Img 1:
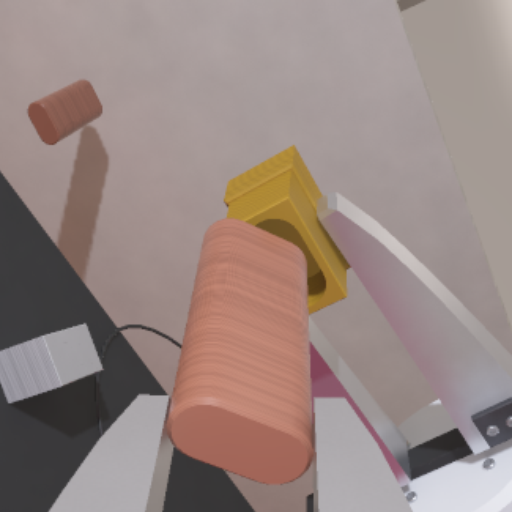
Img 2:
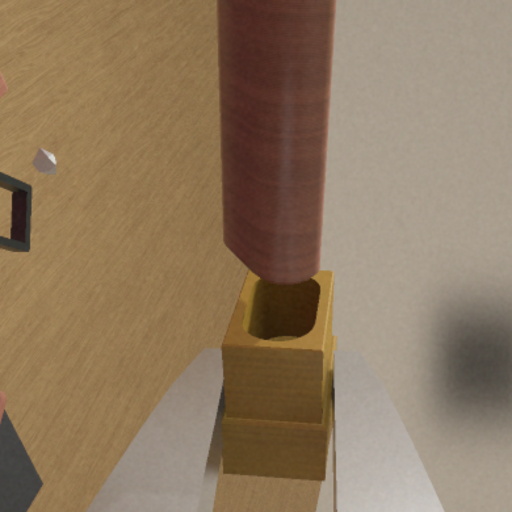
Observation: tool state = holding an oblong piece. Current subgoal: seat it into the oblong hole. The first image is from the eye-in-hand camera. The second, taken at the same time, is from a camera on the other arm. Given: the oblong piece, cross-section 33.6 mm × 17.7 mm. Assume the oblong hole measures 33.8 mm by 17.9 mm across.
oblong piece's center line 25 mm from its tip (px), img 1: [252, 293]
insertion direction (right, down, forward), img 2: [-0.01, 0.82, 0.57]
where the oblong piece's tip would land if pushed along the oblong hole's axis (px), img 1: [256, 243]

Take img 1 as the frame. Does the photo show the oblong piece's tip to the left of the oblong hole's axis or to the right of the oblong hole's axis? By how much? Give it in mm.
left, 10.3 mm

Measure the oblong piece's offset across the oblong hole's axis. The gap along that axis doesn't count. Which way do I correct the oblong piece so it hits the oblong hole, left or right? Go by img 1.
right
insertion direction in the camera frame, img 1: [0.05, -0.62, 0.78]

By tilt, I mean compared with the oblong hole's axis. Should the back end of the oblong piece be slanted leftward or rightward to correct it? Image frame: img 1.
It should be slanted leftward.

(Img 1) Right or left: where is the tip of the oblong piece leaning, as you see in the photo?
left
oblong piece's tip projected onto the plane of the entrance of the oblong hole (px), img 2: [270, 282]
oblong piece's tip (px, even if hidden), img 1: [255, 254]

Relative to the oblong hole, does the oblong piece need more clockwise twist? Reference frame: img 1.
Yes.

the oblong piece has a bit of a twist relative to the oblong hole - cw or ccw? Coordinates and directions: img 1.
ccw
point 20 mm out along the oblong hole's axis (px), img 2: [281, 230]
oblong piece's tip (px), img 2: [270, 256]
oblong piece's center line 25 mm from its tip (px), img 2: [271, 162]
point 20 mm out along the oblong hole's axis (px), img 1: [284, 296]
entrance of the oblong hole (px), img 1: [286, 265]

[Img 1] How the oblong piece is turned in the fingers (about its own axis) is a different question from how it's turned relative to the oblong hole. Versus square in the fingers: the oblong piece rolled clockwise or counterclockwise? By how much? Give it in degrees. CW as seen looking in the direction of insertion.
clockwise, 25 deg

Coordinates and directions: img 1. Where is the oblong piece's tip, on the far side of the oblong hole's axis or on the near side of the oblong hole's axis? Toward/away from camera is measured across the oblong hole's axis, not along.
near side

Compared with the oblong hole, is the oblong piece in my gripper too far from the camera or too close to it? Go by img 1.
It's too close to the camera.
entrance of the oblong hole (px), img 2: [282, 304]

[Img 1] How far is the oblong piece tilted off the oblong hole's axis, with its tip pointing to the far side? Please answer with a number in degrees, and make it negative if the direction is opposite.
+1

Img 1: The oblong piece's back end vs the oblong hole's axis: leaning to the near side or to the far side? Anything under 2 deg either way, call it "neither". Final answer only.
neither
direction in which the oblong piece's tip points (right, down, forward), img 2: [-0.04, 0.82, 0.57]

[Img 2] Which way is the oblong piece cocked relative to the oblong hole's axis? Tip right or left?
left

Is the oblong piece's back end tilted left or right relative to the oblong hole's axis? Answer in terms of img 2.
right
